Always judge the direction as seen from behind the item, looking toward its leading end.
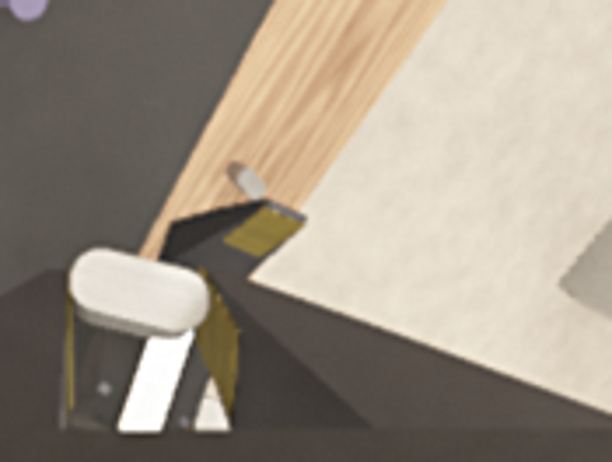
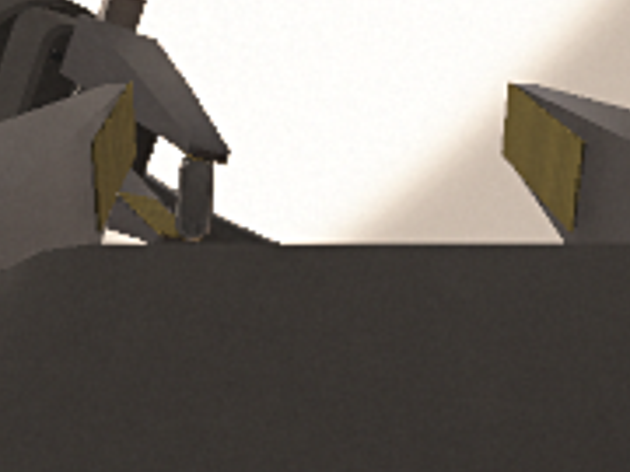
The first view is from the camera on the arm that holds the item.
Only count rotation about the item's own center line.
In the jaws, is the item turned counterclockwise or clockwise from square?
clockwise

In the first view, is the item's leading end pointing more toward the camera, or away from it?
away

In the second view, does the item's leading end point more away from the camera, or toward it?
toward
